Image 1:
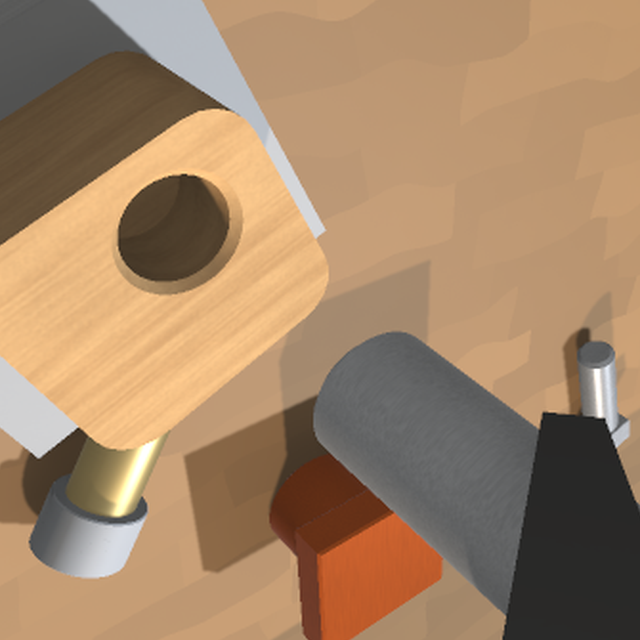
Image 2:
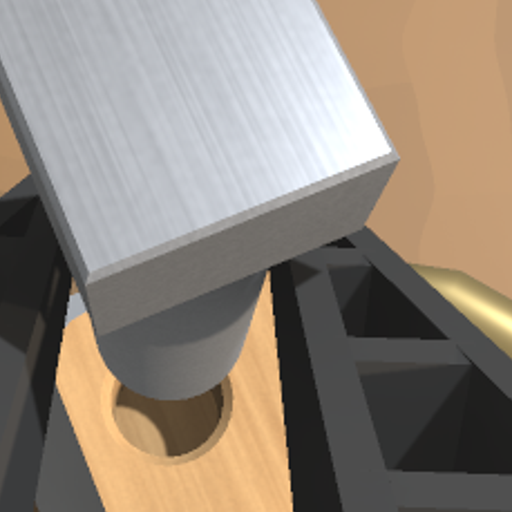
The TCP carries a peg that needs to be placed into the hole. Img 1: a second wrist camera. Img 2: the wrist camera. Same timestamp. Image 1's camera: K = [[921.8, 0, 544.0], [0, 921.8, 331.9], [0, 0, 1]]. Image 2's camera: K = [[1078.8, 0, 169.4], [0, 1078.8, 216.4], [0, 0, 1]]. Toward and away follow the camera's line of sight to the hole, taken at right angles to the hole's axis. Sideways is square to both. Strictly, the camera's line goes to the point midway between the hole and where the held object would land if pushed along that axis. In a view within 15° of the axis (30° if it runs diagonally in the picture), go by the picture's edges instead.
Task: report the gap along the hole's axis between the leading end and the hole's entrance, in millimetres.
50 mm

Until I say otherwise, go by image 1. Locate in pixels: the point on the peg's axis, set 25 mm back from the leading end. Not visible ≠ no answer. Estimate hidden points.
(489, 490)

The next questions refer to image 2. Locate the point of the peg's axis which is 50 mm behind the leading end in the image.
(174, 185)

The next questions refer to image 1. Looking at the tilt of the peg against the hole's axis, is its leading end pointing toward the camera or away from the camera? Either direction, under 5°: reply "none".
none

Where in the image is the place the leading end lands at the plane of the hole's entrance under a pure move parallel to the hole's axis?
(181, 233)

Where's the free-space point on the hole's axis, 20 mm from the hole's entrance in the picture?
(245, 287)

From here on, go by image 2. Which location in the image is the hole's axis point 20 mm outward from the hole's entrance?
(168, 375)

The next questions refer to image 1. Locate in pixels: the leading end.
(364, 386)

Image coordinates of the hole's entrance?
(180, 233)

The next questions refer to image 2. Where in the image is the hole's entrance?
(167, 398)

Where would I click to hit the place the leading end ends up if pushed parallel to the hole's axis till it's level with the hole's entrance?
(167, 397)

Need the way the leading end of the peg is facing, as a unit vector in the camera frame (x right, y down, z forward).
[-0.01, 0.33, 0.94]

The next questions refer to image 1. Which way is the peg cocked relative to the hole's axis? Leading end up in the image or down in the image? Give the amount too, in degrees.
0°

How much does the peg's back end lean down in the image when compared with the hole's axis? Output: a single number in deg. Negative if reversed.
0

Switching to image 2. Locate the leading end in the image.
(169, 328)
